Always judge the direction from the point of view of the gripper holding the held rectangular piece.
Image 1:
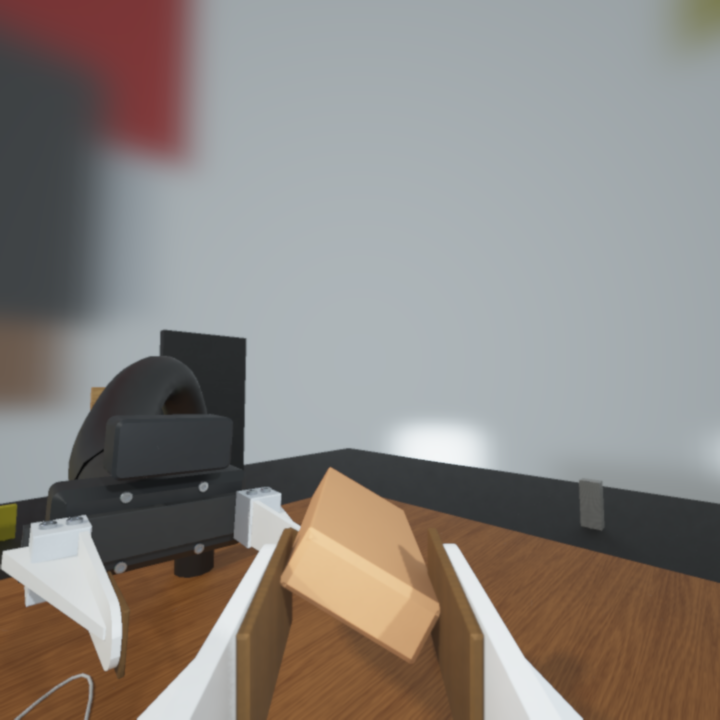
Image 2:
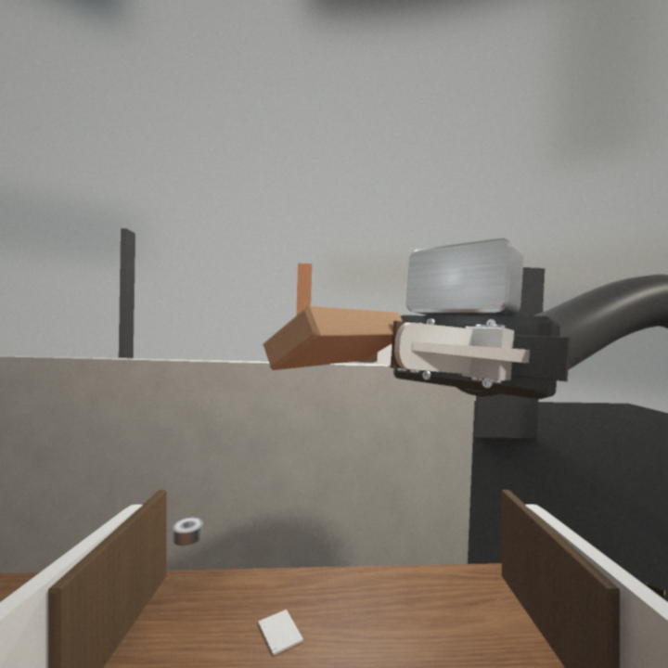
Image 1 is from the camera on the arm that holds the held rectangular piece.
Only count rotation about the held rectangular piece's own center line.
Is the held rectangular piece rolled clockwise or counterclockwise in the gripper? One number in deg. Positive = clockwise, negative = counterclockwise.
+30
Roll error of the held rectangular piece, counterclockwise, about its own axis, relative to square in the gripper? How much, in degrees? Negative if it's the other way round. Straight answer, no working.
-30
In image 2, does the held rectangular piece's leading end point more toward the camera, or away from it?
Toward
